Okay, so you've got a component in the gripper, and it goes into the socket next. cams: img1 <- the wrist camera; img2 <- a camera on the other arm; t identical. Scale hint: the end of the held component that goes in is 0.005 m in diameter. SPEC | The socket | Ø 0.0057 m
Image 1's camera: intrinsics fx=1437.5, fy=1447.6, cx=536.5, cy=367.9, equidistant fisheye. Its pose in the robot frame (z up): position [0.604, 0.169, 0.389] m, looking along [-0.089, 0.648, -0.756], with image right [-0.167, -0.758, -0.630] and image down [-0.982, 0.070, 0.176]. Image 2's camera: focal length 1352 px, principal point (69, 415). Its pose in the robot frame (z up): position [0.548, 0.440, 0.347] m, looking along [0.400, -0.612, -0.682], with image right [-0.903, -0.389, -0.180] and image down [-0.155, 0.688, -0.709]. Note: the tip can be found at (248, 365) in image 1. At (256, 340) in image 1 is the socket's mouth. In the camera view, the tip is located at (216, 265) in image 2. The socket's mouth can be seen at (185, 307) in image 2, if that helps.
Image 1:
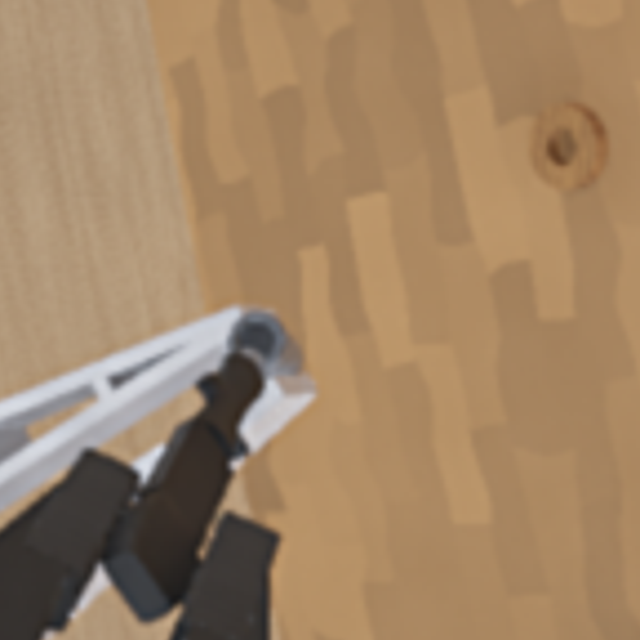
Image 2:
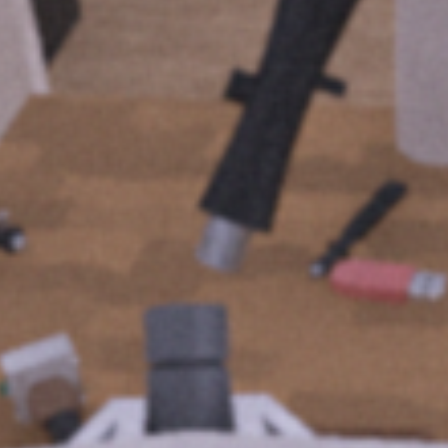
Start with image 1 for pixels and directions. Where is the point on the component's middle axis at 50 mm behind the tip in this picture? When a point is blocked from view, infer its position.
(172, 517)
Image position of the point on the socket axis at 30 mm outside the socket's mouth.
(222, 309)
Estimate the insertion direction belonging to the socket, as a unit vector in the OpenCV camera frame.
[-0.05, 0.11, 0.99]
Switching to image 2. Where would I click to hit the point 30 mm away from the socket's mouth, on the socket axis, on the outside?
(175, 27)
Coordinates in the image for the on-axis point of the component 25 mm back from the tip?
(305, 30)
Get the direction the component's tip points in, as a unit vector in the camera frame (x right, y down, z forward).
[-0.33, 0.91, 0.27]
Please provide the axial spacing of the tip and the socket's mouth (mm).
4.0 mm
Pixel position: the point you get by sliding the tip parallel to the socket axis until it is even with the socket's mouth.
(217, 303)
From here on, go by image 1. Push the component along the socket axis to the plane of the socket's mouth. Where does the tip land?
(252, 368)
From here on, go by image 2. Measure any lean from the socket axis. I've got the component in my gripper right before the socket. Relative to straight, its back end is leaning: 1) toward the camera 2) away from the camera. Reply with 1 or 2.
1
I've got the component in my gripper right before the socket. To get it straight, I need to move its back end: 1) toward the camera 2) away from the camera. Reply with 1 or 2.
2
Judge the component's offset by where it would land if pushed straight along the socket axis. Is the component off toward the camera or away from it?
toward
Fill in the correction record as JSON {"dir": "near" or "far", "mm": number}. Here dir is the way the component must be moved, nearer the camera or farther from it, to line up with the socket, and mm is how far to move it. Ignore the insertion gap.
{"dir": "far", "mm": 2.4}
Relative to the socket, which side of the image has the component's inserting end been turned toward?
Left
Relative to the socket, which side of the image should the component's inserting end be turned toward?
Right
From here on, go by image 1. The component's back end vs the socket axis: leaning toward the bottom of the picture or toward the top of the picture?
Down
